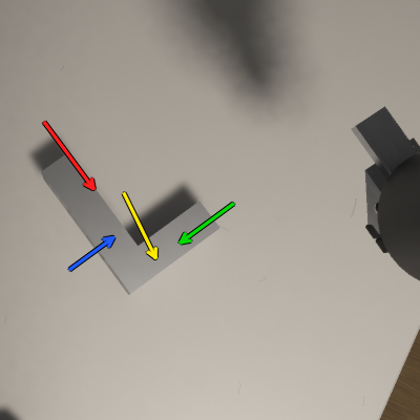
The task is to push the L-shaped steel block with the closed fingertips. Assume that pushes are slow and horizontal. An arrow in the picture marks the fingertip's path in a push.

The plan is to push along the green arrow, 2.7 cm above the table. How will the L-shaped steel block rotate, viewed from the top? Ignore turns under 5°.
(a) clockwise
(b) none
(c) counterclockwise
a
